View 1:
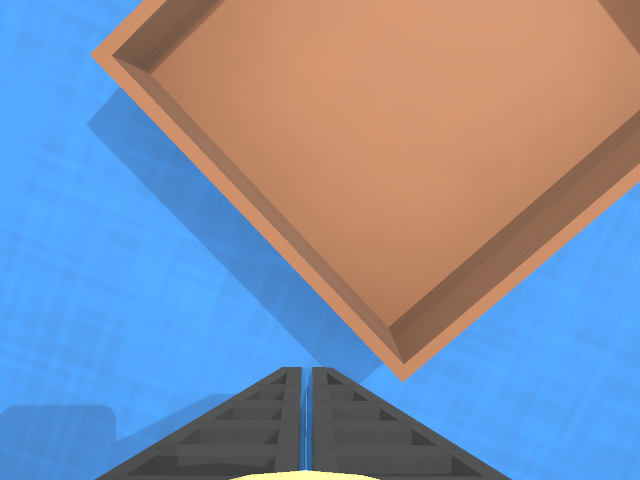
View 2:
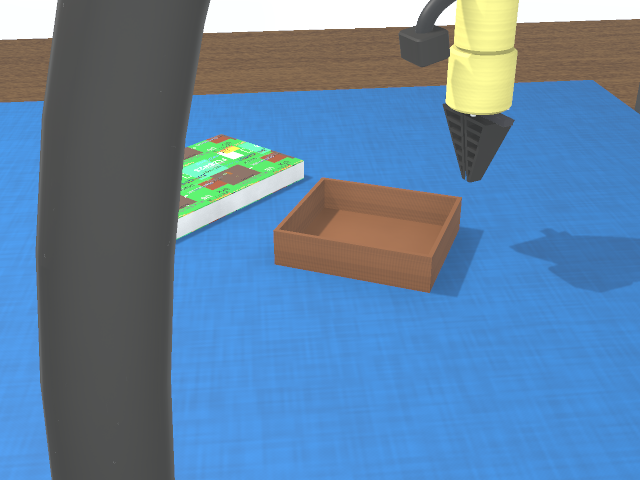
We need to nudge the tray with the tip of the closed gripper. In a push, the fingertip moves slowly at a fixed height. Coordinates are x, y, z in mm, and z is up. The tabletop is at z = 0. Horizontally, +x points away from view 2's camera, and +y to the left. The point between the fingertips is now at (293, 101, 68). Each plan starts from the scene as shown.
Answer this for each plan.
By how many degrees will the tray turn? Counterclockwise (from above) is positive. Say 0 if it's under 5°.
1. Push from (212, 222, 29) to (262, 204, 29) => 0
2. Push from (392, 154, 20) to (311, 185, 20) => 0
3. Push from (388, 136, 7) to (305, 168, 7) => -18
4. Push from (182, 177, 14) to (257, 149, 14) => 26
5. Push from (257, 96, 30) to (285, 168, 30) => 0
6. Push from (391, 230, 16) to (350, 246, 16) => 18
